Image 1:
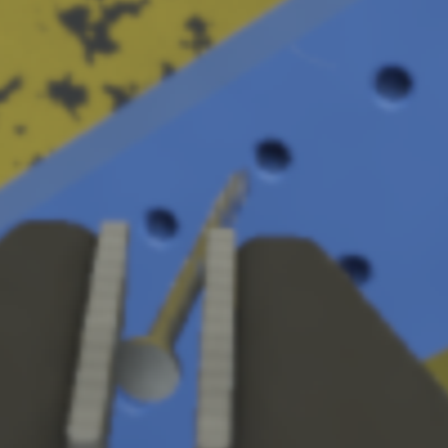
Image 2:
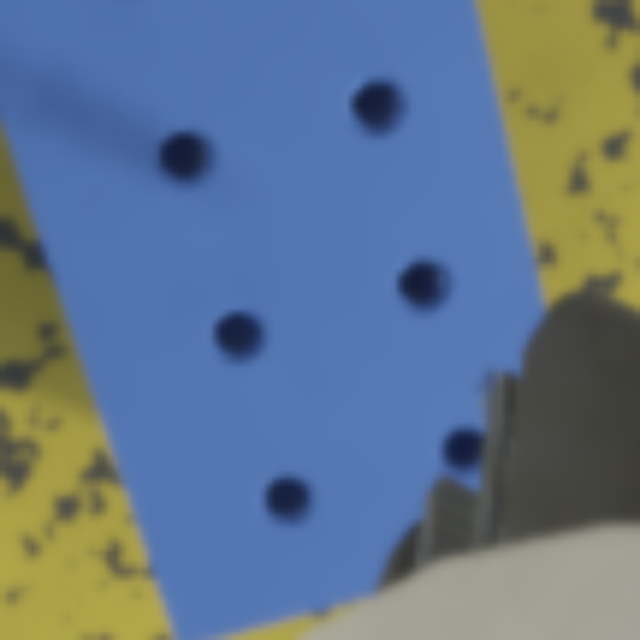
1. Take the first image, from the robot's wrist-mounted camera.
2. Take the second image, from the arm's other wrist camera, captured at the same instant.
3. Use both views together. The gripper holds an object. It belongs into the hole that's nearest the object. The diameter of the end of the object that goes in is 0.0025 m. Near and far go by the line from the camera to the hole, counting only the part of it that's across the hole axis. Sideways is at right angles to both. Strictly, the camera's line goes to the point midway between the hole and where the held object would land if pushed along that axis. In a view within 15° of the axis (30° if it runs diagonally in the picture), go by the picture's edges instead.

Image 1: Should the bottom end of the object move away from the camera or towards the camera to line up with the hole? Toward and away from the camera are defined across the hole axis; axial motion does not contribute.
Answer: away
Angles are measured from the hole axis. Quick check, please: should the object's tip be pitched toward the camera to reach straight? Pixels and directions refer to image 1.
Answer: No
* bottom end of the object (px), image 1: (247, 168)
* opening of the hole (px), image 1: (271, 159)
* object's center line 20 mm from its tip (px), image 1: (197, 266)
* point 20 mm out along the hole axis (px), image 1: (229, 230)
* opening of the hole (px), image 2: (421, 285)
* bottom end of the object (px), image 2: (490, 369)
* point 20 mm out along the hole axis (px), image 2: (458, 388)
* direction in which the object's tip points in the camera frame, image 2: [-0.08, -0.38, 0.92]
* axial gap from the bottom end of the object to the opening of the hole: 13.3 mm
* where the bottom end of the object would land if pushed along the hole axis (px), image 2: (464, 303)
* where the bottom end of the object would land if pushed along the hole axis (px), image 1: (274, 124)
